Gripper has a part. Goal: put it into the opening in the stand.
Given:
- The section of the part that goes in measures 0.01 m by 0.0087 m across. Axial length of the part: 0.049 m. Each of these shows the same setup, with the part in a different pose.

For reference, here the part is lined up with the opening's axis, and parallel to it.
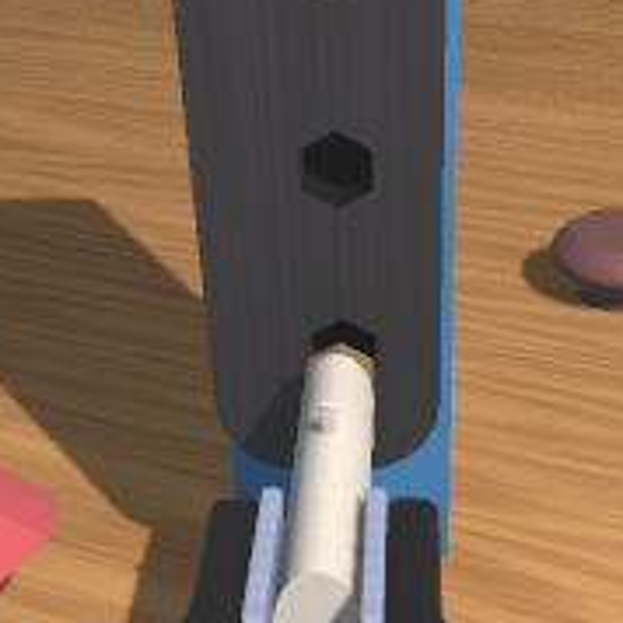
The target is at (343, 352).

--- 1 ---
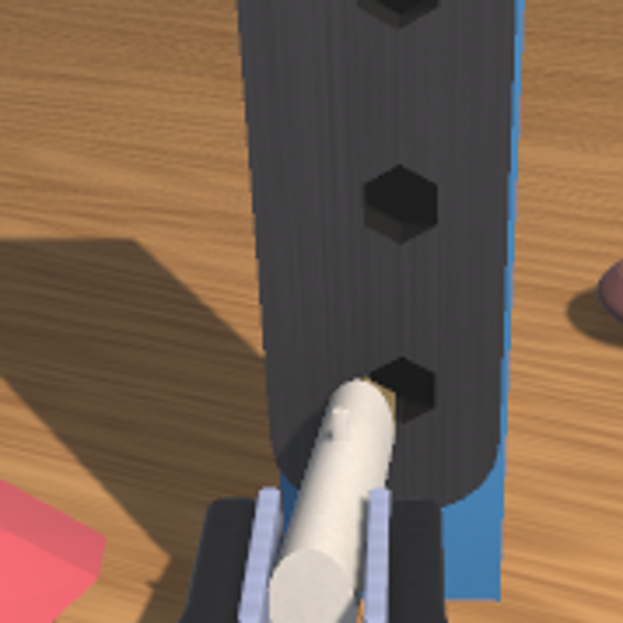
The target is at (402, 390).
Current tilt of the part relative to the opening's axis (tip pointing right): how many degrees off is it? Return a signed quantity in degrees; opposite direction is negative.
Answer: 3.8
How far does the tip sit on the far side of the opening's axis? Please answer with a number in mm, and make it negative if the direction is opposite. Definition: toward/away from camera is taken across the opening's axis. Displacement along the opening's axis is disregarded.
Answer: 2.9
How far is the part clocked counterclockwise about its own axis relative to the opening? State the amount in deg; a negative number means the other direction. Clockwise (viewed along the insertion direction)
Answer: -0.3
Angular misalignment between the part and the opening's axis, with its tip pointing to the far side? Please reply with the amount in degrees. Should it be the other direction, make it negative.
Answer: 6.4
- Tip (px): (365, 408)
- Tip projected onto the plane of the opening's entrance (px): (365, 405)

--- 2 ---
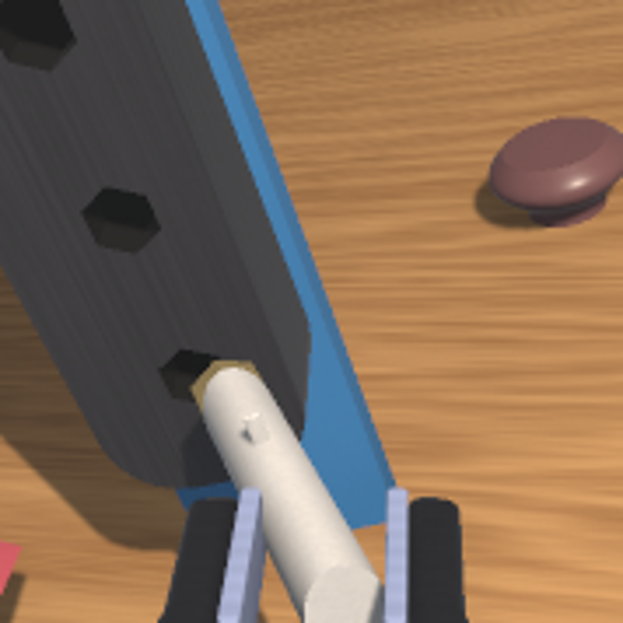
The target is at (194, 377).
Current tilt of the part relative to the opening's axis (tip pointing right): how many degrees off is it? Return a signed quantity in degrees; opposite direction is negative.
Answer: -19.0
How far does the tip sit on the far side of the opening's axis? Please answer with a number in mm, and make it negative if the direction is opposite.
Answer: -9.5
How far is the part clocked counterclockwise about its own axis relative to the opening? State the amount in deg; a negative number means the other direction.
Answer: -2.0
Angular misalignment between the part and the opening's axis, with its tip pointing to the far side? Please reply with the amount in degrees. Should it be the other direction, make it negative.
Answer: 10.6
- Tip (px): (226, 388)
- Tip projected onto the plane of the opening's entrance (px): (235, 330)

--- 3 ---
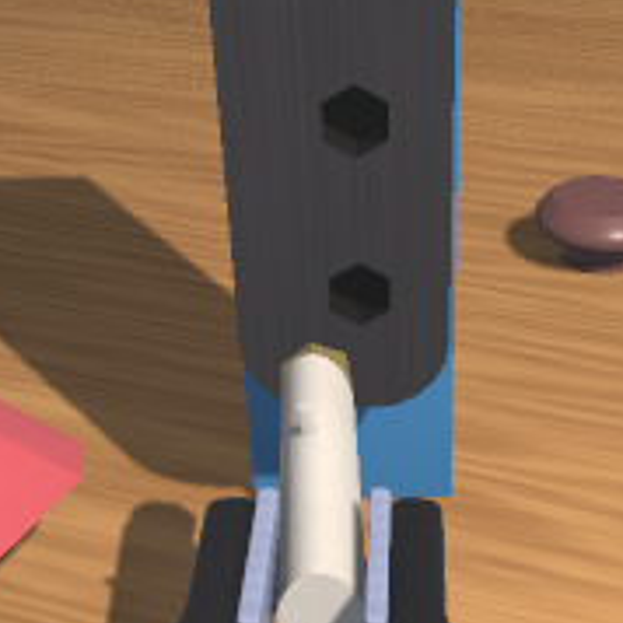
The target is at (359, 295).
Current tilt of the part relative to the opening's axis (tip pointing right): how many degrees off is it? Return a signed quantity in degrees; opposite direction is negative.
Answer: -2.5
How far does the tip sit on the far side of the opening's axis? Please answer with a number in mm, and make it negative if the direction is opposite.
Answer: 0.4
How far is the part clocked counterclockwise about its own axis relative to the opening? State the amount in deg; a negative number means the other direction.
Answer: 7.7
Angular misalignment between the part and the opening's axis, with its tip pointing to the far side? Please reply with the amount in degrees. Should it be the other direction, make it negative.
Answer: 0.0
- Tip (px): (317, 372)
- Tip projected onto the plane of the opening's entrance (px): (321, 295)

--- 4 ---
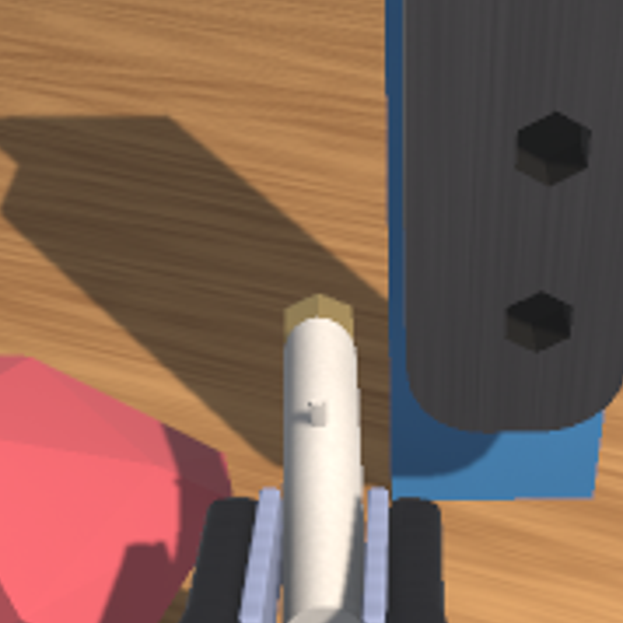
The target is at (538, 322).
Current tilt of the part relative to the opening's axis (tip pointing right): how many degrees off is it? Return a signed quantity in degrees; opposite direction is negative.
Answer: -1.5
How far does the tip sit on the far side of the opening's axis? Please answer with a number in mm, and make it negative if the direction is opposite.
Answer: -9.2
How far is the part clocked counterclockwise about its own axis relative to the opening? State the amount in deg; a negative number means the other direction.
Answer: 0.0
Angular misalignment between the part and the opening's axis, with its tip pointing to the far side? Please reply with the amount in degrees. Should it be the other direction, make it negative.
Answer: -8.4
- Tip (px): (319, 320)
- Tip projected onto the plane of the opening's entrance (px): (321, 283)
